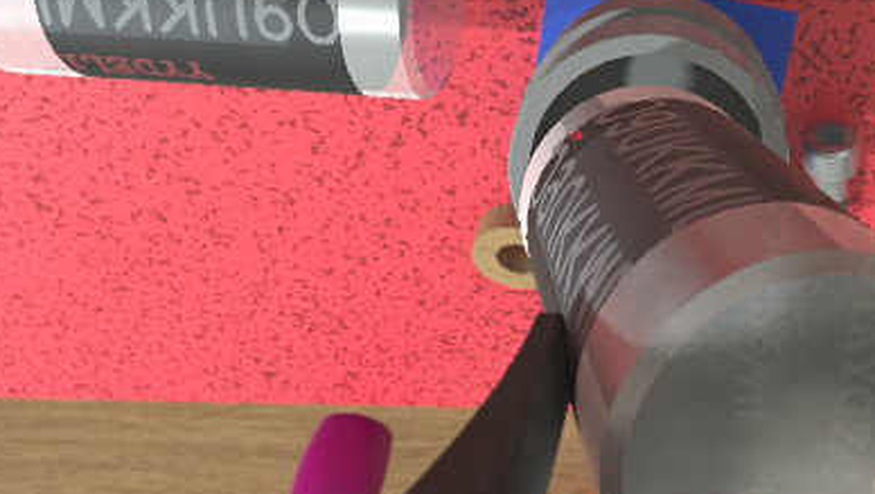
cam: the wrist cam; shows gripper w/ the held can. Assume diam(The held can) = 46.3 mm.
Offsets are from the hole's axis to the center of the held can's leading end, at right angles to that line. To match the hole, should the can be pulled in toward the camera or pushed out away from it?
Pulled in
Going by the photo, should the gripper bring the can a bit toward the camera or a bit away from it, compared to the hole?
A bit toward the camera, 3.2 mm.
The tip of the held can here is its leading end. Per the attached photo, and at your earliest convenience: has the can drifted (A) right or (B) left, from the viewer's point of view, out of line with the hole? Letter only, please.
B
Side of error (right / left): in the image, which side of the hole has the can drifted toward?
Left
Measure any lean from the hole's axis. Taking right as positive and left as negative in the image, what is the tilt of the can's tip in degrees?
-13°
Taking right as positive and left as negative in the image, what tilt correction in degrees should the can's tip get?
13°
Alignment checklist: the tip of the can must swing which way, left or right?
right
